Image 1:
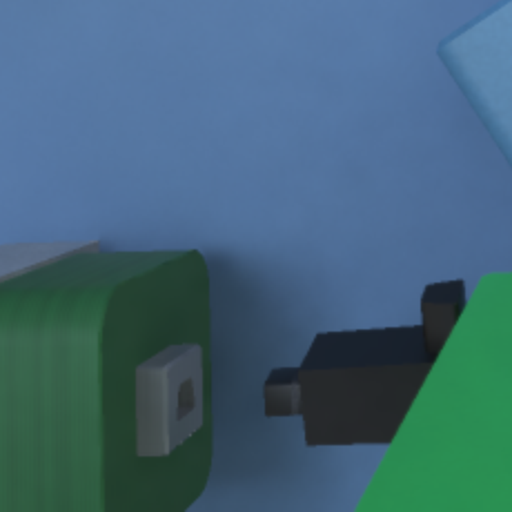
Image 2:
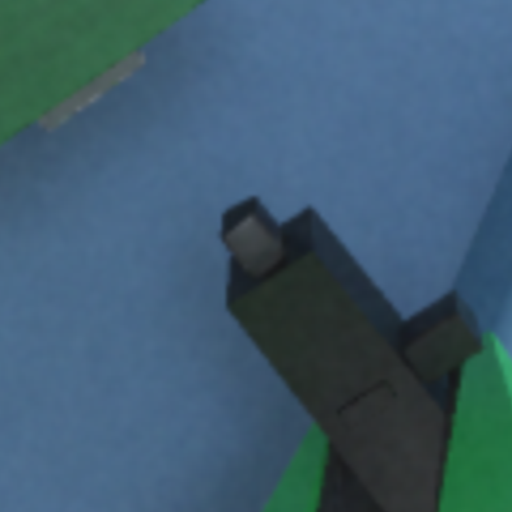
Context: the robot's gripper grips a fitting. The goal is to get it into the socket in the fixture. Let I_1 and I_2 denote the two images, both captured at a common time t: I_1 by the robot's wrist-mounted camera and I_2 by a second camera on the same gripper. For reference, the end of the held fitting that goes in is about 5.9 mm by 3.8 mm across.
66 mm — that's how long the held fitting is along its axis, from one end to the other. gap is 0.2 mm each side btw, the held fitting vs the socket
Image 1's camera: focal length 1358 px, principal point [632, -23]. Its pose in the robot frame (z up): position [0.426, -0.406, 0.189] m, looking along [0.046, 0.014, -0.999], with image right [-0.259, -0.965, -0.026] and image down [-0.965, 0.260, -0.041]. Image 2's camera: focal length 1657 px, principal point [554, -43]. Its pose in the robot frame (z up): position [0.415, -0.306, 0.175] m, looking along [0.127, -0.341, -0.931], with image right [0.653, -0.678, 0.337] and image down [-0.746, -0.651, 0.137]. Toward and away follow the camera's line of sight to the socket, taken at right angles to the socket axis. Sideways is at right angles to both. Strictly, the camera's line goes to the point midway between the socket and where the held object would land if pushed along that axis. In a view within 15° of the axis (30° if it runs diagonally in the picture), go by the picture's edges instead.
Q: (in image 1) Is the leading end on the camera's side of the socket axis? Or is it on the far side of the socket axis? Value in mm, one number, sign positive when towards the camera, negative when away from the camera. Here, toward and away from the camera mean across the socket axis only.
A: 13

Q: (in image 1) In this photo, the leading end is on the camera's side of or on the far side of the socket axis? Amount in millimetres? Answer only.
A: camera's side, 13 mm

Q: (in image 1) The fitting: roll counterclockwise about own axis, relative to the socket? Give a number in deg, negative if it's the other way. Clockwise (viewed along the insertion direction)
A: 13
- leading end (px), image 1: [270, 390]
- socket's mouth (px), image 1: [185, 397]
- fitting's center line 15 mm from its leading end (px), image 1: [401, 383]
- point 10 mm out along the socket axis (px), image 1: [266, 395]
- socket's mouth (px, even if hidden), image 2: [93, 83]
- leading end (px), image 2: [238, 214]
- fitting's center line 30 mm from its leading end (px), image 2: [425, 451]
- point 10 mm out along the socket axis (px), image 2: [156, 166]
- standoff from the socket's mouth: 14 mm
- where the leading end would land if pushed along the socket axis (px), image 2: [142, 87]
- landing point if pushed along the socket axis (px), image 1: [146, 393]
